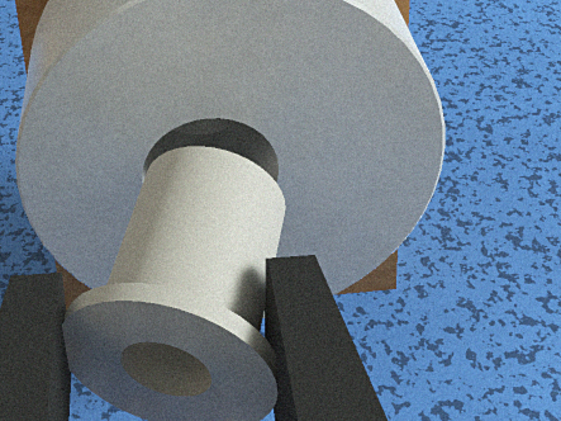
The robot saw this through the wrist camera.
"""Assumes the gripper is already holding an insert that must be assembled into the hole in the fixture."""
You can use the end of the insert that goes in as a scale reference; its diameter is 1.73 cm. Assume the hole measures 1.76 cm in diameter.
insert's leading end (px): [214, 195]
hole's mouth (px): [210, 174]
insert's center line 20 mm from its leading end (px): [171, 347]
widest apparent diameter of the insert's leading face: 143 px
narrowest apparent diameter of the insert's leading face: 89 px
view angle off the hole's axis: 40 degrees
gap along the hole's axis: 0.008 m
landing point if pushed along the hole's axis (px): [209, 156]
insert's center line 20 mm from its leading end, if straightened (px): [230, 327]
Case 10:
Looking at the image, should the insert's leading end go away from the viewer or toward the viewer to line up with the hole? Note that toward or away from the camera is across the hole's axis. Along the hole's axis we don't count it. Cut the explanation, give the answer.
away
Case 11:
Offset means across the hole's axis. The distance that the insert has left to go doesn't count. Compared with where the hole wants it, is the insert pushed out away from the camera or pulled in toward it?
Pulled in
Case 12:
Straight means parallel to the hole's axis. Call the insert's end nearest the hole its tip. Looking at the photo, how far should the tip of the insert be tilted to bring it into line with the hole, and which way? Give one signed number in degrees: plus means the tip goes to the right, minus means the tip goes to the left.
-18°
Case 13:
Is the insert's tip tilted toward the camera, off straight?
Yes.
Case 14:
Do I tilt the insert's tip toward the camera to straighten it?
No.
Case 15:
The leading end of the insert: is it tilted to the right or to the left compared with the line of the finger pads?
right
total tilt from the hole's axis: 21 degrees
